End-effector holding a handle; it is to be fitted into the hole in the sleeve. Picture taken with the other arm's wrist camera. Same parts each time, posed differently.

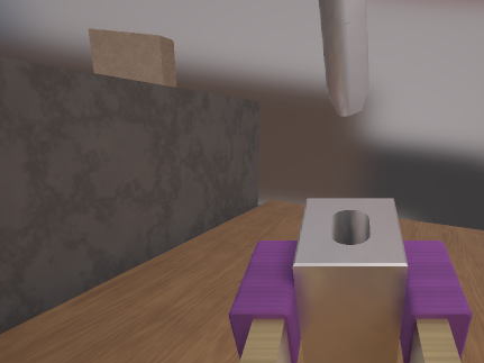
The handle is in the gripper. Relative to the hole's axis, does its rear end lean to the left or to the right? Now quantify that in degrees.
4° left
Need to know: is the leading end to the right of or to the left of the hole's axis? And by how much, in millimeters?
0 mm
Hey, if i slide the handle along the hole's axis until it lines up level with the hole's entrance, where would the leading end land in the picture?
(350, 191)
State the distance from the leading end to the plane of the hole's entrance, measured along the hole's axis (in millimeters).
16

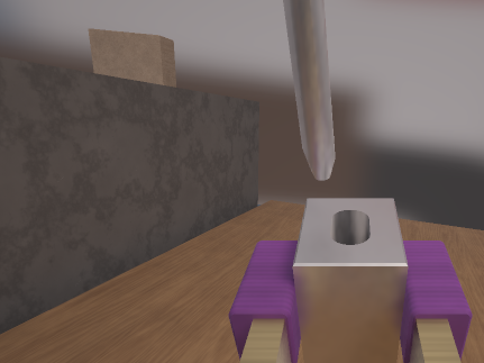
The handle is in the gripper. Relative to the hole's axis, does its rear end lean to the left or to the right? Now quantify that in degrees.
3° left
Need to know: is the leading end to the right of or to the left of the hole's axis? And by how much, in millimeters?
5 mm left
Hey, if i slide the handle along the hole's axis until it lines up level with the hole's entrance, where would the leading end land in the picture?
(322, 210)
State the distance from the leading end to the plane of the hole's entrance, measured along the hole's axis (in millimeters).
8

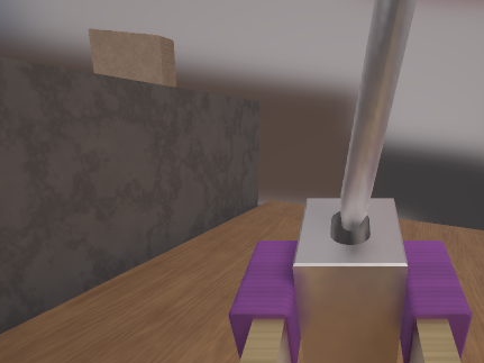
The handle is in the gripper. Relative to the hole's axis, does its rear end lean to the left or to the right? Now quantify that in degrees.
10° right
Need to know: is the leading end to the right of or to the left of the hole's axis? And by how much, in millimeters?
0 mm
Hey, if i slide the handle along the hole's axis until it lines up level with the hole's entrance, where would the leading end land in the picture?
(349, 224)
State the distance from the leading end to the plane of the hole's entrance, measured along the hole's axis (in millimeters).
1

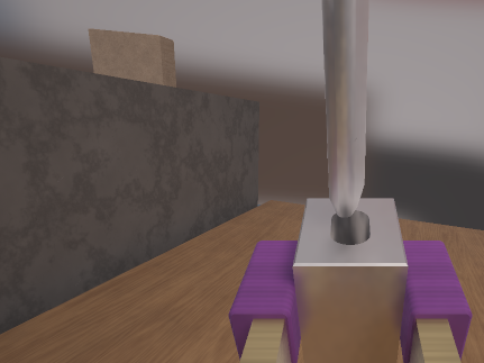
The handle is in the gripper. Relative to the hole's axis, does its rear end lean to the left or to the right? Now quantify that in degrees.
0°
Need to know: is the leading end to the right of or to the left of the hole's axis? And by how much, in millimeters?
1 mm left
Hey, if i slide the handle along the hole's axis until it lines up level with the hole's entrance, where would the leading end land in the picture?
(347, 218)
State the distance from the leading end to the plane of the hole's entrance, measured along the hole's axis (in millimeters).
2

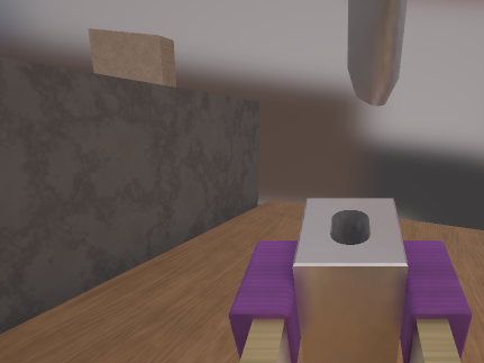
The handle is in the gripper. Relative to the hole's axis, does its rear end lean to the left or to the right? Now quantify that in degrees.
2° right
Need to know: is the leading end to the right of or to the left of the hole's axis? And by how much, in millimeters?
3 mm right
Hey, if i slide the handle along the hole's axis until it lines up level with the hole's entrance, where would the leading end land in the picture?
(366, 214)
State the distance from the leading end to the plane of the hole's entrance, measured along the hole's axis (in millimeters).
21

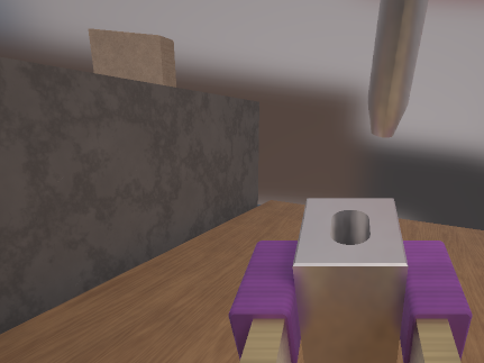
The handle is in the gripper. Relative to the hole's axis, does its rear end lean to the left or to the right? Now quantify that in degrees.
6° right
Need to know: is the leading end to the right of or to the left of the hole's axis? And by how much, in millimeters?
5 mm right
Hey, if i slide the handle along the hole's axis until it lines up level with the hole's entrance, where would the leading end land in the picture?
(375, 260)
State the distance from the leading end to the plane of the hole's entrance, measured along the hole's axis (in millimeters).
21

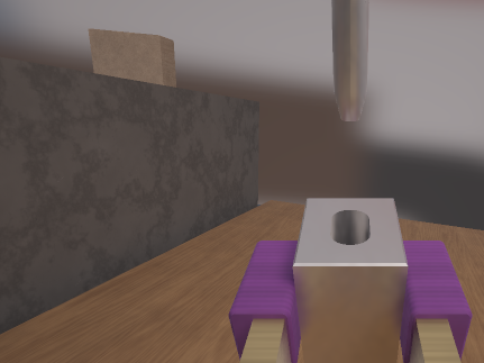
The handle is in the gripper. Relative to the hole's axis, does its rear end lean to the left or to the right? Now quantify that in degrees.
0°
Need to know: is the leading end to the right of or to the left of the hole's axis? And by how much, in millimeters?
0 mm
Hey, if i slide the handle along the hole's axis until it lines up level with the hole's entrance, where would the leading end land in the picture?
(350, 226)
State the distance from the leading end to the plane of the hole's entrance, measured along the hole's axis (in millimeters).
19

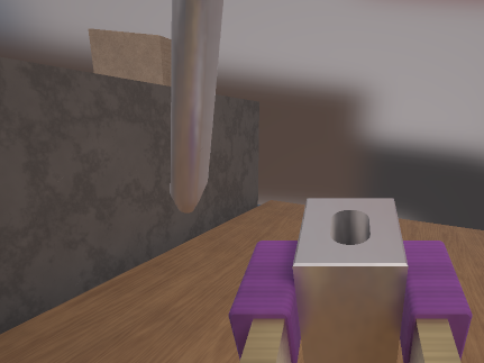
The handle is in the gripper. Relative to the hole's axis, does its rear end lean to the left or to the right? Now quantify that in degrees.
17° right
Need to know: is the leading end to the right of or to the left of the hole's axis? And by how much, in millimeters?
29 mm left
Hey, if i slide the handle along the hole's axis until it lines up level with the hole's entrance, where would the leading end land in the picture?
(191, 210)
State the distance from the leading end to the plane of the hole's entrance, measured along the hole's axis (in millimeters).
1
